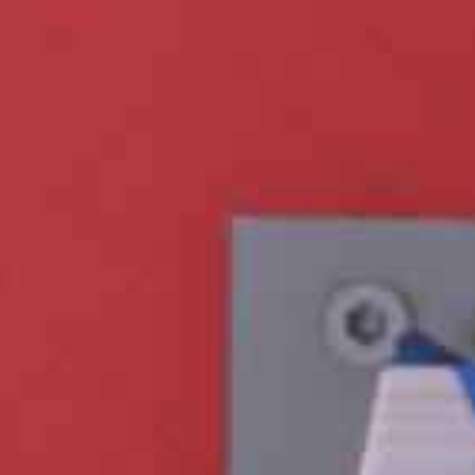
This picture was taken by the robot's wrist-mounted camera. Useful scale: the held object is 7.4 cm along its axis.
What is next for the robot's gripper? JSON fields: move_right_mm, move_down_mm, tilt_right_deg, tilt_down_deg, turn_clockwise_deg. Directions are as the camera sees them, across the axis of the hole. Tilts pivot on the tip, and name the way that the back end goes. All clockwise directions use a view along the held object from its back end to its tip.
{"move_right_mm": 0.0, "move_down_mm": 0.0, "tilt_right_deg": 0, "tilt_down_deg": -2, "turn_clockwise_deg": 1}
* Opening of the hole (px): [367, 324]
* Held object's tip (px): [412, 349]
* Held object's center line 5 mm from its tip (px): [423, 356]
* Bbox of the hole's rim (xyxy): [349, 304, 385, 344]
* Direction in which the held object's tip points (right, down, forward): [0.00, 0.03, 1.00]
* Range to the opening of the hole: 19.4 cm
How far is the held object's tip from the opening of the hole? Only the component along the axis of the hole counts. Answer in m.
Unclear from nearly end-on: probably 0.0210 to 0.0420 m. A look from the side would help.
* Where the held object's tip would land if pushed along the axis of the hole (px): [367, 324]
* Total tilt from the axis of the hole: 2°
